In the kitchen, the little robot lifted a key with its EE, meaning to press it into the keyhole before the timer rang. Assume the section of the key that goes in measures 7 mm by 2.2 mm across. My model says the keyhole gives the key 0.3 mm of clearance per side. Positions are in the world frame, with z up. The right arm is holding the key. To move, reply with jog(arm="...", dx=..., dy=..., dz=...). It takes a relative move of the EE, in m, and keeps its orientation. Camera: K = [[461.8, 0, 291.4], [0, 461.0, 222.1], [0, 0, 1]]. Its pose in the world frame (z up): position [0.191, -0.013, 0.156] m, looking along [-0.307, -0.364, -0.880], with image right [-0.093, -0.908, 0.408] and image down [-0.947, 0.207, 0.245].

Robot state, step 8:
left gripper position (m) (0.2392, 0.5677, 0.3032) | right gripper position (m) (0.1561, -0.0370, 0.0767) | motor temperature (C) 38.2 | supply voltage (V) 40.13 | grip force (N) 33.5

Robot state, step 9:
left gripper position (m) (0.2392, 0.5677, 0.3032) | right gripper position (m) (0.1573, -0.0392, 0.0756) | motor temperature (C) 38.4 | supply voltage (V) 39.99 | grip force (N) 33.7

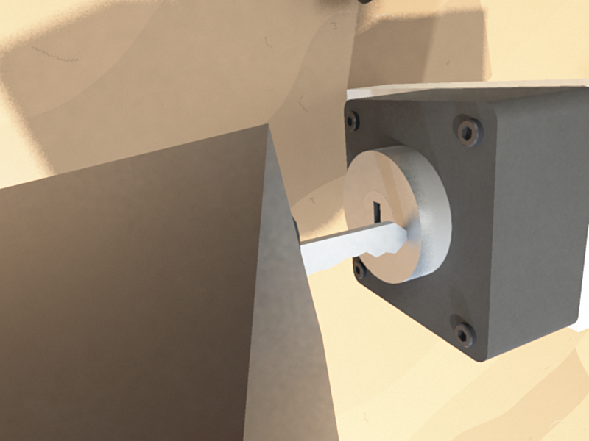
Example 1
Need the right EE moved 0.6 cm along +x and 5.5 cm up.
jog(arm="right", dx=0.0060, dy=0.0000, dz=0.0550)
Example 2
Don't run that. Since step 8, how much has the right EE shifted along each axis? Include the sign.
(0.0012, -0.0022, -0.0011)
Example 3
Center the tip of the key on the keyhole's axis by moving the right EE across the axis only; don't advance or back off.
jog(arm="right", dx=0.0012, dy=0.0000, dz=-0.0100)
